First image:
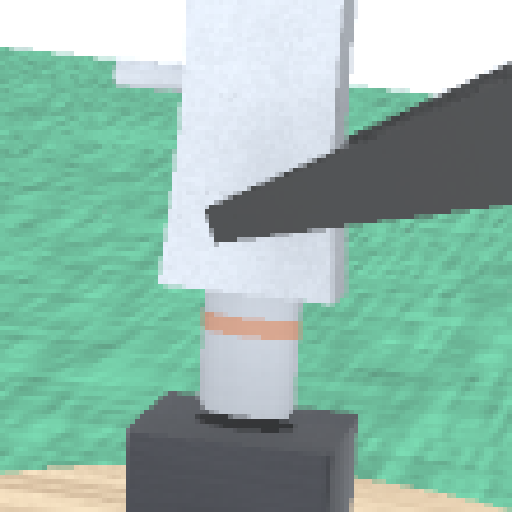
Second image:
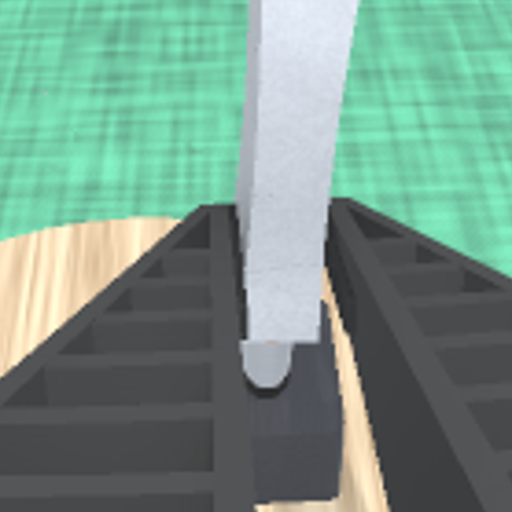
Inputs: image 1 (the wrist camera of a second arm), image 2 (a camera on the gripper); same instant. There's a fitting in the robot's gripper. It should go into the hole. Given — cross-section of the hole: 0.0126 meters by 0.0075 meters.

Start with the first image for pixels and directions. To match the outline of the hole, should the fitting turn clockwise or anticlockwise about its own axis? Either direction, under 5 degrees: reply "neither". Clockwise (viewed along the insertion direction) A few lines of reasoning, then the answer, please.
Across its lower end, its midline runs from (204,407) to (287,417)
Matched to the hole, that would run from (204,407) to (287,417)
So it's rolled about 0°
Final answer: neither

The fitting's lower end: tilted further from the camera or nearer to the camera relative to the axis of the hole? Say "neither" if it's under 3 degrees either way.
nearer

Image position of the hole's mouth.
(245,422)

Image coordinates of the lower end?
(245,412)

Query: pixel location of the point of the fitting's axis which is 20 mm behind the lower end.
(256,250)

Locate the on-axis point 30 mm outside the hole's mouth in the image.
(257,179)

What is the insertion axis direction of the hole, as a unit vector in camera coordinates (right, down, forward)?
[-0.08, 0.91, 0.41]

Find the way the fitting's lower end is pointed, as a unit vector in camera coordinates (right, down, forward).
[-0.09, 0.93, 0.35]

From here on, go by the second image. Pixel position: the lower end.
(264,359)

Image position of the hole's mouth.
(264,365)

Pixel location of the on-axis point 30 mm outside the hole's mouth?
(262,206)

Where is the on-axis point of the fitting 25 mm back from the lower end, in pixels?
(277,228)

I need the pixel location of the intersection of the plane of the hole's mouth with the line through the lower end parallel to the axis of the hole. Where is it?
(264,365)

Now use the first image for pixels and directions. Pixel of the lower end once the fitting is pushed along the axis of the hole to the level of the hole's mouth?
(245,422)

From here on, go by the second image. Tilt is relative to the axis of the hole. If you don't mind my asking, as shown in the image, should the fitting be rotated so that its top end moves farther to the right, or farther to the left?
Its top end should move 4° farther to the left.

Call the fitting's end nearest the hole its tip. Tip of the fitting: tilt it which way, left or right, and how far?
4° to the right

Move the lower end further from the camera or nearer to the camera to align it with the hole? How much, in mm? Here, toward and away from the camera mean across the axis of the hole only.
0.0 mm
